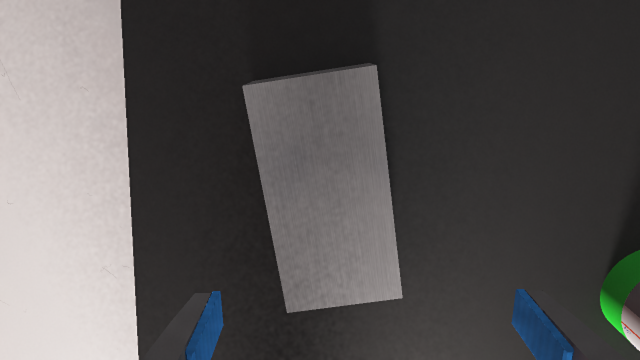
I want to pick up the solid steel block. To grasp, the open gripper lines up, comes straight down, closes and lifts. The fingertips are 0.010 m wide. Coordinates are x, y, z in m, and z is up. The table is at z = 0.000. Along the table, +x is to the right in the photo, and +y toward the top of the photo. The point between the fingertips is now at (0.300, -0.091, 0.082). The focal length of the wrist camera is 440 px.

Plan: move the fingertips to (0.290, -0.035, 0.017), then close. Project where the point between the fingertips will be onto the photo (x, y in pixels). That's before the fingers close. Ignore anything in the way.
(326, 61)

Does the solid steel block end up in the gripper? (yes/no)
no

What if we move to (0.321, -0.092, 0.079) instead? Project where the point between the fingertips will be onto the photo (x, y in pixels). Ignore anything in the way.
(450, 302)

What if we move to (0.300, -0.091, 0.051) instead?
(357, 252)

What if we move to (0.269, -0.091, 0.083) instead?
(241, 309)

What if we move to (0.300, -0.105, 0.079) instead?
(364, 347)
